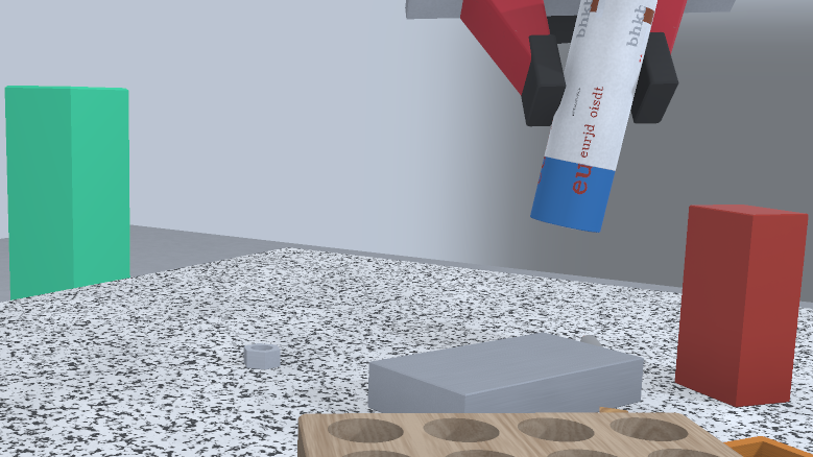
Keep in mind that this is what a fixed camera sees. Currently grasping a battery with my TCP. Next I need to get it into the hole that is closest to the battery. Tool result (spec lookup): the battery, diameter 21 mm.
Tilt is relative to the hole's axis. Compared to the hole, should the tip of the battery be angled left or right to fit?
Right.
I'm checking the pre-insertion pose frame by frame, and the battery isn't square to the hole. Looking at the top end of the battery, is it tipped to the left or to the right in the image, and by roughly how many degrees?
To the right, about 9.8°
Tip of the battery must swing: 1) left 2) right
2
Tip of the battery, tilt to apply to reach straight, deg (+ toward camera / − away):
-2.6°
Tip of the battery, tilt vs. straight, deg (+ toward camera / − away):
2.6°
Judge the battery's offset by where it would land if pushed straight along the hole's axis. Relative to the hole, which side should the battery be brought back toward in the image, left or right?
Right
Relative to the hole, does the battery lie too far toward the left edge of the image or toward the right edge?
It lies too far toward the left edge.
